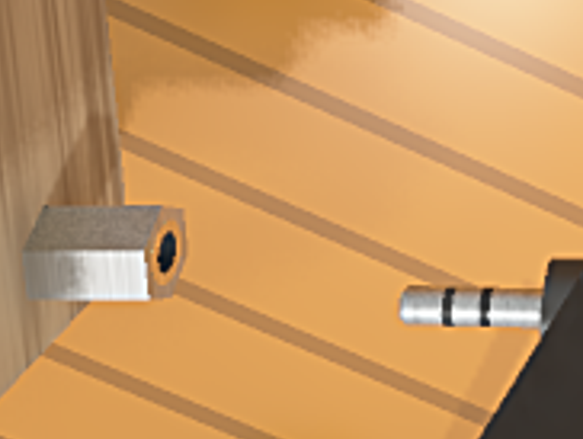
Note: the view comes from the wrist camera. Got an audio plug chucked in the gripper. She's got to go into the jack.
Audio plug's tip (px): [402, 304]
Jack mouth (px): [166, 252]
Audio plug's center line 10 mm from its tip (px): [507, 307]
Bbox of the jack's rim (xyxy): [157, 231, 176, 274]
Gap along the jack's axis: 27.0 mm
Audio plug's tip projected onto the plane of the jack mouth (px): [117, 305]

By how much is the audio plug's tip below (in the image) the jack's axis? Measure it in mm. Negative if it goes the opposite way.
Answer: 4.9

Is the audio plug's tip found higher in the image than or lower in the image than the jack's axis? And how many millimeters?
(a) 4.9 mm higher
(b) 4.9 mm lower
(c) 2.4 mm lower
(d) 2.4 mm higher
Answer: b

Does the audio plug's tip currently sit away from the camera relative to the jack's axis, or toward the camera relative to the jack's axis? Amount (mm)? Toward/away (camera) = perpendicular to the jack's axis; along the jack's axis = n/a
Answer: 9.0 mm toward

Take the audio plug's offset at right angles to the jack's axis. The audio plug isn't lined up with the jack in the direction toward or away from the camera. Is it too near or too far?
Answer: Too near
